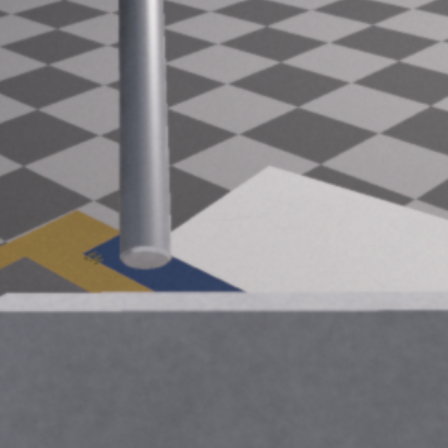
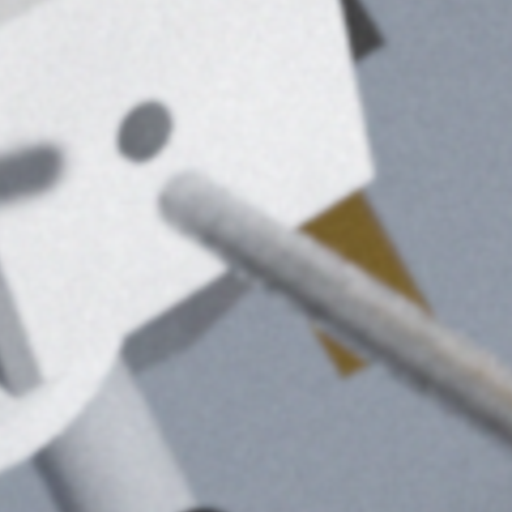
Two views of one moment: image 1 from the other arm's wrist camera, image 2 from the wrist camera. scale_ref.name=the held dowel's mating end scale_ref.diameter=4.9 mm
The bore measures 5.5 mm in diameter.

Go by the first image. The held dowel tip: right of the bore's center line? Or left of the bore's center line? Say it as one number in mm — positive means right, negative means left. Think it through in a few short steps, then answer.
Tip at (145, 260), bore at (183, 351)
Gap along the axis ≈ 8.8 mm
Pushed straight in, it lands at (147, 352)
Its miss has a component of 35.2 px left
Scale that way ≈ 11.14 px/mm
Offset = 35.2 / 11.14 = 3.2 mm
=> -3.2

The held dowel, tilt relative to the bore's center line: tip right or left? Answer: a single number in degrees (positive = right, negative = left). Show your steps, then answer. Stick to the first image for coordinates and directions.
Tip at (145, 260)
20 mm back along its center line: (142, 81)
If it were straight, that would be at (141, 78)
The difference has a component of 0.7 px right
At about 9.59 px/mm, that's 0.7 / 9.59 = 0.1 mm
Its rear end leans asin(0.1 / 20) = 0° that way
=> 0

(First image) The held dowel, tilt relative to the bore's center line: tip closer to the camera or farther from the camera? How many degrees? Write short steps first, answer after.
Tip at (145, 260)
20 mm back along its center line: (142, 81)
If it were straight, that would be at (141, 78)
The difference has a component of 3.6 px farther from the camera
At about 4.99 px/mm, that's 3.6 / 4.99 = 0.7 mm
Its rear end leans asin(0.7 / 20) = 2° that way, so its tip points closer to the camera
=> closer, 2 degrees

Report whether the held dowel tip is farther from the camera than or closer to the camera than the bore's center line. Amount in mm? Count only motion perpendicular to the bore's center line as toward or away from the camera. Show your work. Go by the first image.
The first image: tip at (145, 260), bore at (183, 351)
The second image: tip at (180, 196), bore at (144, 132)
Let g be the gap along the axis, d the offset away from the first image's camera, and s the offset to the right in the first image
s ≈ -3.2 mm
In the first image it looks 8.4 mm out along the axis: 0.96 g - 0.27 d = 8.4
In the second image it looks 2.4 mm across the axis (down is positive): -0.58 d - 0.81 s = 2.4
Solving: g = 8.8 mm, d = 0.3 mm
=> farther, 0.3 mm
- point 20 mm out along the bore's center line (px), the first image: (174, 151)
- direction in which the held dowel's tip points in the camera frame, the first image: [-0.01, 0.86, -0.50]
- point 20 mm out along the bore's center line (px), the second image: (310, 245)
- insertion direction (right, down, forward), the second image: [-0.72, -0.50, 0.48]
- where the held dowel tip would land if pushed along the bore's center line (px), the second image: (110, 147)

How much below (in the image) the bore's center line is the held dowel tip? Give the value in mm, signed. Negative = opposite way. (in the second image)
2.5
